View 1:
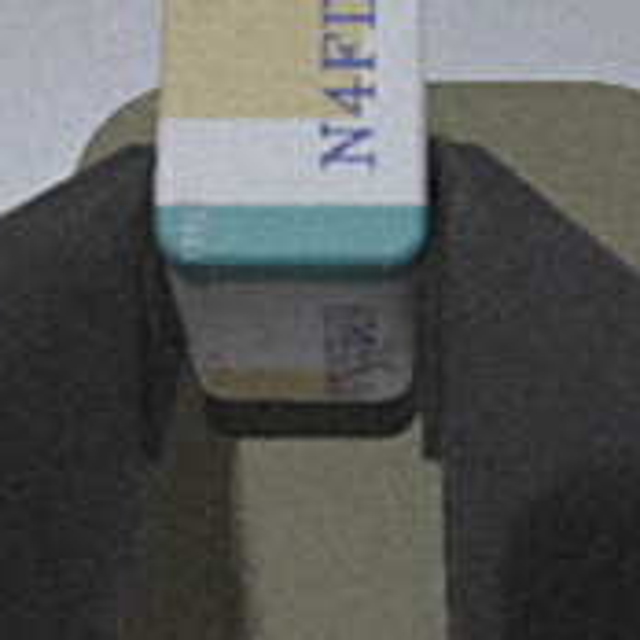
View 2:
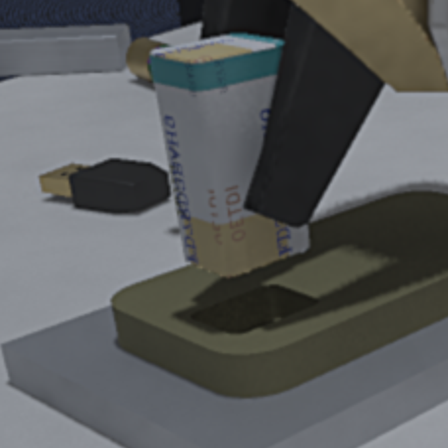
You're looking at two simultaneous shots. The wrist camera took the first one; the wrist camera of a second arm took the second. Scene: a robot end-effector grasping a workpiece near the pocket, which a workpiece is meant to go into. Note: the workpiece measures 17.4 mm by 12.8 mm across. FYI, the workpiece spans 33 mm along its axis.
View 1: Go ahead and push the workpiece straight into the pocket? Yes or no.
Yes. It's lined up and straight, so guide it straight in.
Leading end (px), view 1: (306, 260)
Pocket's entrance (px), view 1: (311, 296)
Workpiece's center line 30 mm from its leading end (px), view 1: (293, 108)
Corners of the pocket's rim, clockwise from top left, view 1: (205, 158), (419, 158), (420, 439), (199, 439)
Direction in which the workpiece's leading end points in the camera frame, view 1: [-0.01, 0.27, 0.96]
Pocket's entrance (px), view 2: (255, 308)
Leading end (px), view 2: (248, 255)
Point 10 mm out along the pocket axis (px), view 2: (247, 251)
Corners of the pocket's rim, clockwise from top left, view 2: (184, 315), (273, 282), (325, 301), (236, 337)
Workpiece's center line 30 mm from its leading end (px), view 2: (221, 68)
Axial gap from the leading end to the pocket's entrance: 9.5 mm
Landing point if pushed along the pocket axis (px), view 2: (255, 308)
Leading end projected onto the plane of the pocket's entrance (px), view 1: (310, 297)
